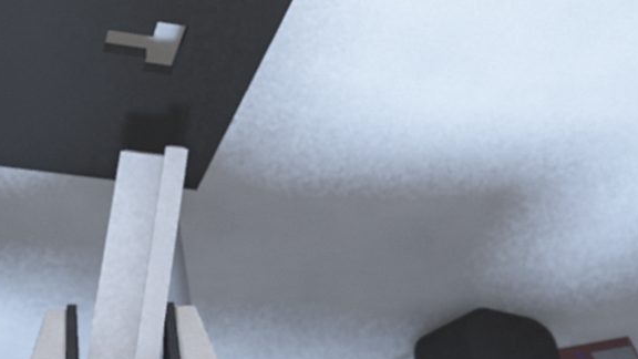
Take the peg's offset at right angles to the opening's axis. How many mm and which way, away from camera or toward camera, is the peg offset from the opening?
12 mm away from the camera.
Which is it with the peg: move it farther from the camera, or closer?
Move it closer to the camera, 12 mm.
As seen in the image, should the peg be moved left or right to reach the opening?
Left
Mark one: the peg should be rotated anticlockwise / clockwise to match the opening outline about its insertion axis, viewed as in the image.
clockwise
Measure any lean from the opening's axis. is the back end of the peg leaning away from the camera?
yes
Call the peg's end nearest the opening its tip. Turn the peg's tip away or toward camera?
away
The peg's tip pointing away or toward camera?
toward
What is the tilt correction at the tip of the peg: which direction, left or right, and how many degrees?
Left, 7°
